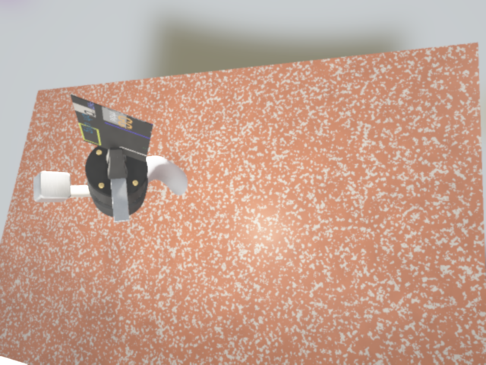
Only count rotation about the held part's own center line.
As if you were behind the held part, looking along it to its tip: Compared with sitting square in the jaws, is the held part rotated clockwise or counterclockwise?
counterclockwise
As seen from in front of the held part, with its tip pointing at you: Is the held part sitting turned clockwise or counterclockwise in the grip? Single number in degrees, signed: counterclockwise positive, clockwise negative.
-23.8
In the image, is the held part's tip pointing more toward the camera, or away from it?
toward
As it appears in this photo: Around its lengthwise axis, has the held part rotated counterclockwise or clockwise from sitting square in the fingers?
clockwise
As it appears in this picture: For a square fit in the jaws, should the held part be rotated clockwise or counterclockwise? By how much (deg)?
23.8° counterclockwise
